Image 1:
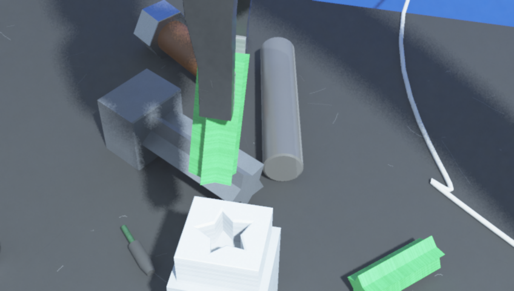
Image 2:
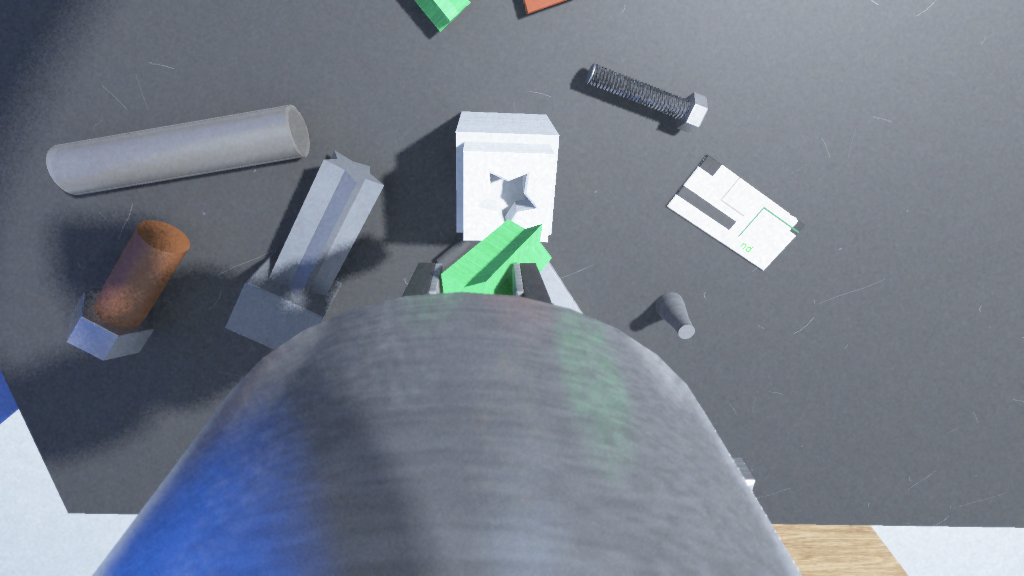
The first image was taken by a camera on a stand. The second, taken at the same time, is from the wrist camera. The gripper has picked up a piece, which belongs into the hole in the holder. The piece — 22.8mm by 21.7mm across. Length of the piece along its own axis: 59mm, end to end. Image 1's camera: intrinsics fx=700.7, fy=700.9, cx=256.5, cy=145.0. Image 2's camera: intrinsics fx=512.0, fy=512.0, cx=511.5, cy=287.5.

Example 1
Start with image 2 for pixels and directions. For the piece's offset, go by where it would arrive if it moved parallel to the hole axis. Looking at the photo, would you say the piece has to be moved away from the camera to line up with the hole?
No
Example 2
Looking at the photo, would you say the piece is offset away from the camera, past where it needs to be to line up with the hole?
Yes
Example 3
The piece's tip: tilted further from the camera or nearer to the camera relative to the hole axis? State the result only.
further
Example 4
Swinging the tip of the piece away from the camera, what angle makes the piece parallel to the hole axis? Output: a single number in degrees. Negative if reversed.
-6
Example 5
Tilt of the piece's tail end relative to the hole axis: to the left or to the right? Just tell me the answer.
left
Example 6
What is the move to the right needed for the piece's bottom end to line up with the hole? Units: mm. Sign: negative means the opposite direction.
-4.7
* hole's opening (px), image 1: (225, 231)
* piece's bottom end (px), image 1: (213, 175)
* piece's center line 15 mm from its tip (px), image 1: (216, 146)
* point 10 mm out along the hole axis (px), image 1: (224, 219)
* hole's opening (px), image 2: (507, 199)
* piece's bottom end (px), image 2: (524, 244)
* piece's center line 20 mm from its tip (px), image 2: (507, 262)
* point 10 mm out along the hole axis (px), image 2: (508, 205)
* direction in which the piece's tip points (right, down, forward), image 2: [0.33, -0.39, 0.86]
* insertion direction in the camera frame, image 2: [-0.04, -0.46, 0.89]
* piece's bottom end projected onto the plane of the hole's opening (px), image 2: (518, 206)
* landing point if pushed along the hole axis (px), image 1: (216, 238)
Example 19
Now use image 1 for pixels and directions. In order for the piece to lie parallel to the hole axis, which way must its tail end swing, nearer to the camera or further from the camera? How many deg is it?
20° nearer
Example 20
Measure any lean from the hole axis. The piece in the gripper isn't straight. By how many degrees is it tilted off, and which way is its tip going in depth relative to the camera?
20°, tip toward the camera
